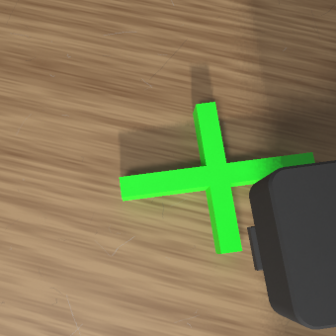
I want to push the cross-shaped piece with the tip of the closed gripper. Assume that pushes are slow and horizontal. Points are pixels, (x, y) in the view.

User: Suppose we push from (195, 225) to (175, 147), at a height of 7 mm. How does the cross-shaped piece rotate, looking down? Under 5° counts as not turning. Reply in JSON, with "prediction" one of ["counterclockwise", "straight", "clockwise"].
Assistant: {"prediction": "clockwise"}
